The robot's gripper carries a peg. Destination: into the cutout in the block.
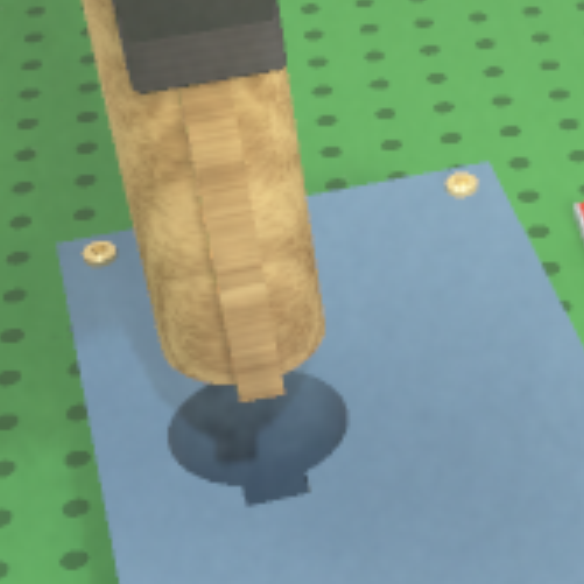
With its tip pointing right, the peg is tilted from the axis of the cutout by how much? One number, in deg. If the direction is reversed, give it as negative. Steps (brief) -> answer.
Tip at [244, 336]
30 mm back along its center line: [202, 114]
If it were straight, that would be at [201, 115]
The difference has a component of 0.5 px right
At about 9.44 px/mm, that's 0.5 / 9.44 = 0.1 mm
Its back end leans asin(0.1 / 30) = 0° that way
Answer: 0
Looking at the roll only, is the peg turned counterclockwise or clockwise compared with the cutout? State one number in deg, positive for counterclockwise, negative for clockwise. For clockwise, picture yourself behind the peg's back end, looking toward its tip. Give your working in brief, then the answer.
Across its tip, its midline runs from [167, 351] to [319, 321]
Matched to the cutout, that would run from [167, 351] to [319, 321]
So it's rolled about 0°
Answer: 0
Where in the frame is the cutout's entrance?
[258, 425]
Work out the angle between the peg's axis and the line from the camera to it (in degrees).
53°
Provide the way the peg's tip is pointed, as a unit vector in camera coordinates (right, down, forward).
[0.01, 0.73, 0.68]
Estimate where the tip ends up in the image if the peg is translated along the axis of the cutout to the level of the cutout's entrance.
[260, 419]
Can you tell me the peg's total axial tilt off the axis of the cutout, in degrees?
0°
